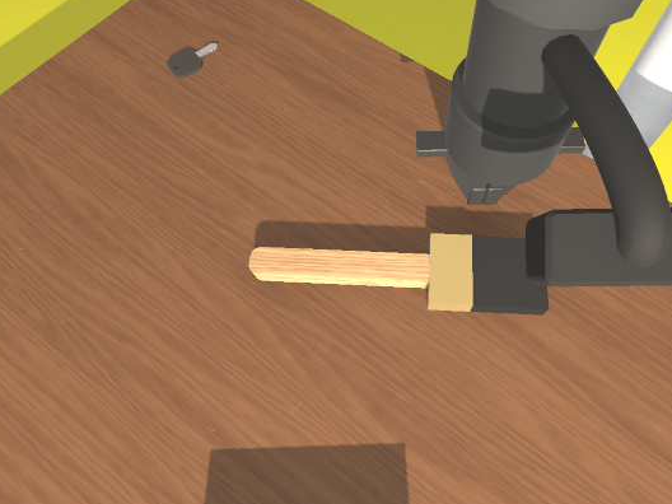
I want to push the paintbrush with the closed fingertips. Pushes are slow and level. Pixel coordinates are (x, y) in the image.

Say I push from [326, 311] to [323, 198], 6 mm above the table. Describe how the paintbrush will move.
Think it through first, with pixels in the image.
In the image, it goes mostly up.
The center of mass is at [426, 271].
The push's line passes left of the center of mass.
Pushing up, left of the center of mass, turns it clockwise.
Answer: It slides, and turns clockwise by about 35° (seen from above).
